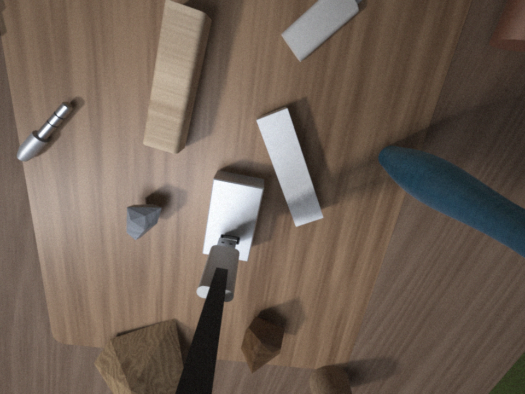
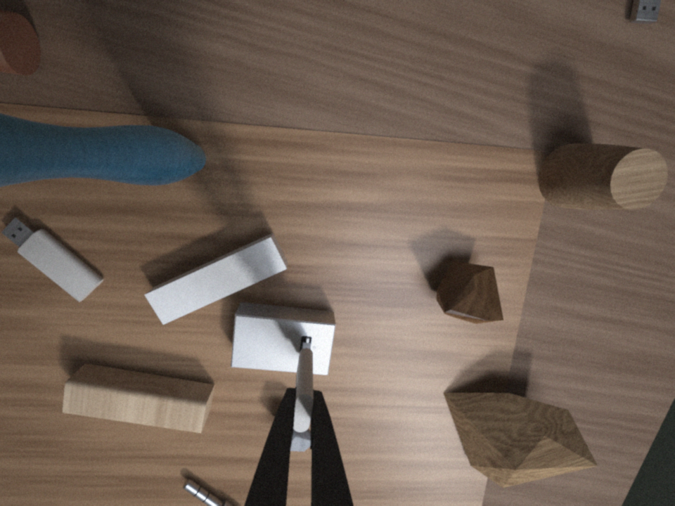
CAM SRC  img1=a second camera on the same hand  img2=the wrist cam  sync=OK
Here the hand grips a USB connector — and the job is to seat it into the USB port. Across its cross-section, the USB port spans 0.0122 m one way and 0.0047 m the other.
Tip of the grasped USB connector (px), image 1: (227, 241)
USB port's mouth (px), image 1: (229, 239)
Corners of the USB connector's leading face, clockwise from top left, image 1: (219, 237), (236, 240), (235, 246), (217, 242)
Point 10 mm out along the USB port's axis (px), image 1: (228, 247)
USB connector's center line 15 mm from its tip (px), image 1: (224, 253)
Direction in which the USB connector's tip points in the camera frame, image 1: [0.00, -0.35, 0.94]
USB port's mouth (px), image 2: (305, 346)
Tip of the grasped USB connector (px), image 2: (305, 352)
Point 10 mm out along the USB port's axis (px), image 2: (305, 355)
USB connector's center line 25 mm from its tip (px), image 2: (304, 377)
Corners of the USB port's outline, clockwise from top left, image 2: (302, 336), (310, 337), (308, 356), (300, 356)
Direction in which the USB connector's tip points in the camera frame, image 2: [-0.06, -0.24, 0.97]
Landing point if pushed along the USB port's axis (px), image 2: (305, 349)
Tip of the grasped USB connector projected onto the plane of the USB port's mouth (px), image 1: (227, 239)

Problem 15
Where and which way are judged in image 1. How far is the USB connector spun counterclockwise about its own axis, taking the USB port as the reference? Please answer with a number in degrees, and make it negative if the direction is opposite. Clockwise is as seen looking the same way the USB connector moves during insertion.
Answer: -1
